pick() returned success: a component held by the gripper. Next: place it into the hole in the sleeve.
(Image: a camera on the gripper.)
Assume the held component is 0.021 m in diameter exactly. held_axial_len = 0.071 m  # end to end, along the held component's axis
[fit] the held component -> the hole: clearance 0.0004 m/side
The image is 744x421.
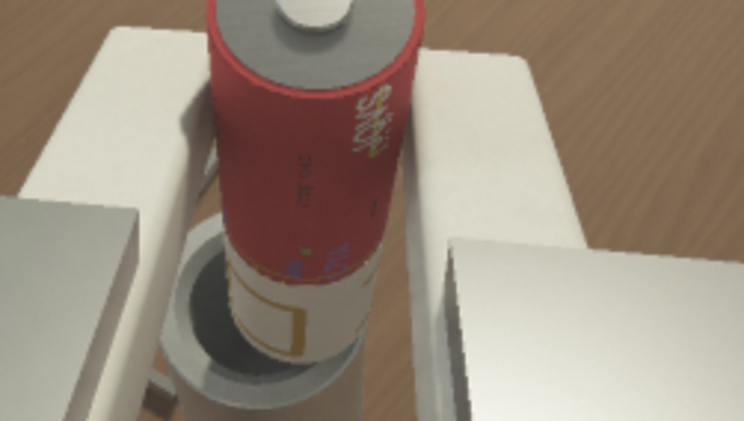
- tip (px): (299, 294)
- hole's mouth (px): (259, 299)
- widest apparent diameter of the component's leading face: 142 px
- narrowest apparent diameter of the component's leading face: 133 px
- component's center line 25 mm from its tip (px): (303, 218)
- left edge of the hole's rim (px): (187, 306)
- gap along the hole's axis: 1.5 mm
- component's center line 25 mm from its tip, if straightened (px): (295, 216)
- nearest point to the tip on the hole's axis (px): (258, 295)
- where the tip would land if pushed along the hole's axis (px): (300, 298)
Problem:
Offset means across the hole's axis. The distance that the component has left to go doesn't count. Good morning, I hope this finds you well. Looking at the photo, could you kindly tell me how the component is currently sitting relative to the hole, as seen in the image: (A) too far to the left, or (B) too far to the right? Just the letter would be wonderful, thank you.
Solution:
B
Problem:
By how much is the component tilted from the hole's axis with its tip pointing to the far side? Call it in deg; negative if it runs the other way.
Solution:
1
